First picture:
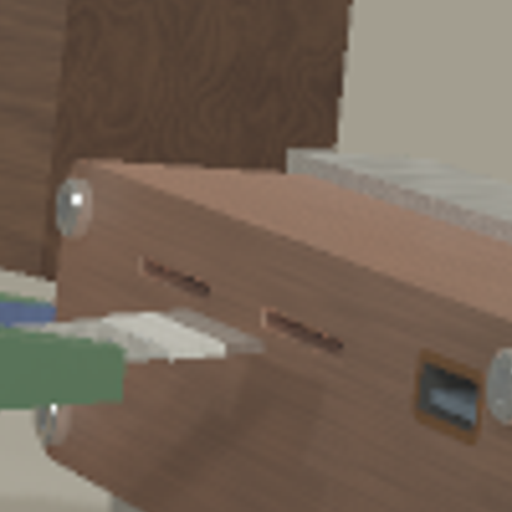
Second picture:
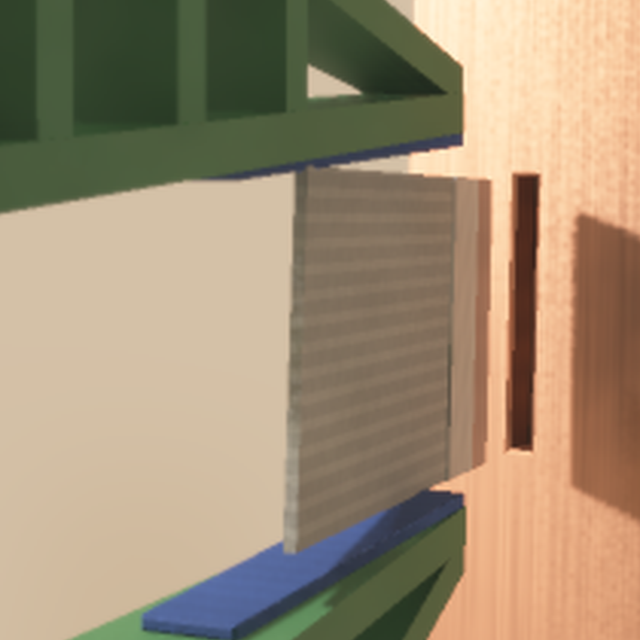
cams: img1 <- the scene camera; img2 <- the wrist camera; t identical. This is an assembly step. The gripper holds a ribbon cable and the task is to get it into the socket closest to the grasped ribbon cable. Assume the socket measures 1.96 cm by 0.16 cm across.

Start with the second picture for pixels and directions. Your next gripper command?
Swing the ribbon cable's tail end 7 deg to the far side, pivoting on its tip. Then guide it straight in.

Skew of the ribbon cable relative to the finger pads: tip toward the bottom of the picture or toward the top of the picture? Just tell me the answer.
down

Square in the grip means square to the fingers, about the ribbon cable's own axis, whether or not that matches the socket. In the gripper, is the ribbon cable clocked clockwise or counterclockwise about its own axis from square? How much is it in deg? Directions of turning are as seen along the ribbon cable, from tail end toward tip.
0 deg

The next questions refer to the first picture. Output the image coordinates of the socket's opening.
[300, 333]

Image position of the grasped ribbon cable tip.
[224, 330]

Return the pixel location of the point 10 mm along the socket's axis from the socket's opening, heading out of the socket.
[211, 329]

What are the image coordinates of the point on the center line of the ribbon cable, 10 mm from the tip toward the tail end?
[133, 338]

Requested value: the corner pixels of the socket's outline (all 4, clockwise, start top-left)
[264, 310], [341, 342], [339, 358], [262, 325]

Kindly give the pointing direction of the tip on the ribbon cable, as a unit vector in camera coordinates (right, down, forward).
[0.94, -0.06, 0.35]

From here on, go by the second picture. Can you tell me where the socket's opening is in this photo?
[522, 313]

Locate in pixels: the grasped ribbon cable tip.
[481, 320]

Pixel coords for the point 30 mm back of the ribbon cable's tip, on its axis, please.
[349, 346]

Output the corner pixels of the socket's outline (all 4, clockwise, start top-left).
[515, 176], [536, 177], [529, 451], [508, 449]

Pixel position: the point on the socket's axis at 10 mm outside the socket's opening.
[472, 320]

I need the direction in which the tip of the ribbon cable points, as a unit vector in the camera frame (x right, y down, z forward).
[0.26, 0.09, 0.96]

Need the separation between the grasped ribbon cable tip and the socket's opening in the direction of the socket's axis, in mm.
8.5 mm

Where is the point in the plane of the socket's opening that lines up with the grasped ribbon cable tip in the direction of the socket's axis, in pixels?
[523, 314]

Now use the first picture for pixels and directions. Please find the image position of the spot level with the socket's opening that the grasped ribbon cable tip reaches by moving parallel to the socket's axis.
[300, 334]

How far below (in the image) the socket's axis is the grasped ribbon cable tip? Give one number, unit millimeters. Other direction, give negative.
+0.1

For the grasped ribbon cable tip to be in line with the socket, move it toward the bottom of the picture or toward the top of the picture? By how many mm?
up, 0.1 mm
